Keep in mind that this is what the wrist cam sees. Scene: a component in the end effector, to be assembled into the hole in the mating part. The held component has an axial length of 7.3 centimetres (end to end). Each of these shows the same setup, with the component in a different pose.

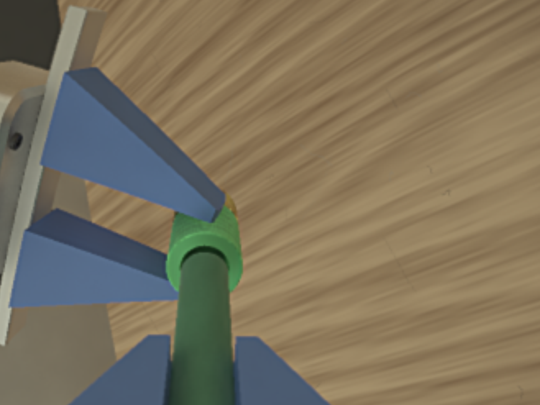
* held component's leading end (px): [204, 274]
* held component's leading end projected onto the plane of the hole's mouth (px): [204, 269]

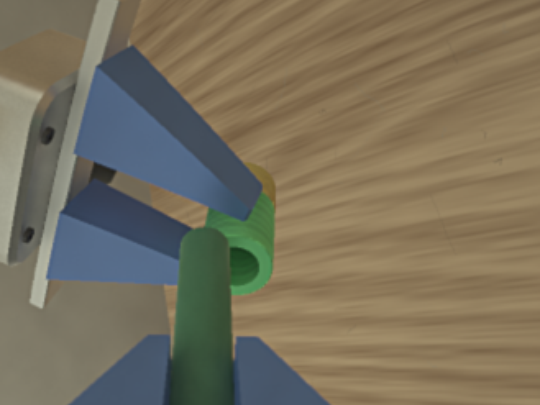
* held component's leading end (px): [204, 247]
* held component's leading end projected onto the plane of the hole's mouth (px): [206, 237]

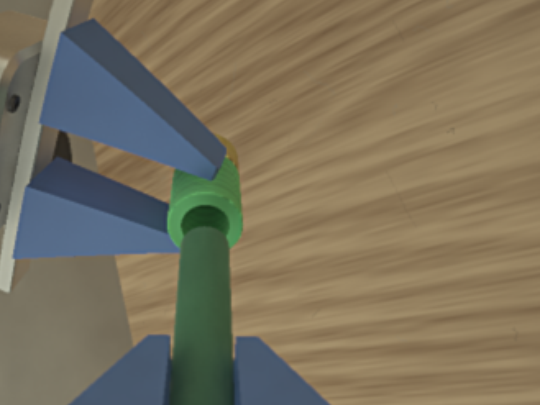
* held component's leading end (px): [204, 247]
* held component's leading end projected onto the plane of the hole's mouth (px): [205, 226]

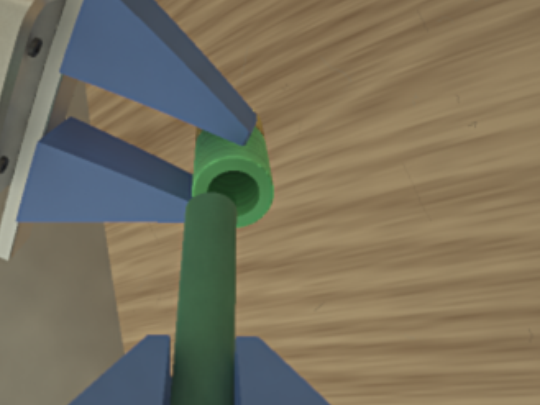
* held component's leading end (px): [211, 211]
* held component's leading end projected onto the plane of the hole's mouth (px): [211, 200]

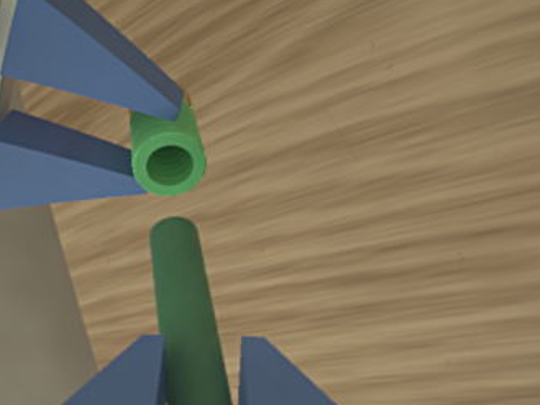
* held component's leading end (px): [173, 236]
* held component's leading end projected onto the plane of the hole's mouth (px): [166, 186]

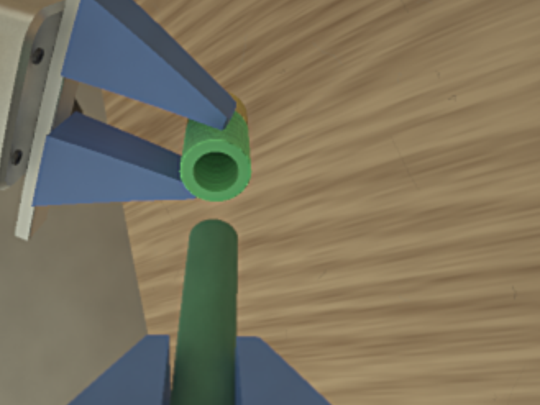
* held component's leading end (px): [213, 239]
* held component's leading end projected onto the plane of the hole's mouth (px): [215, 185]
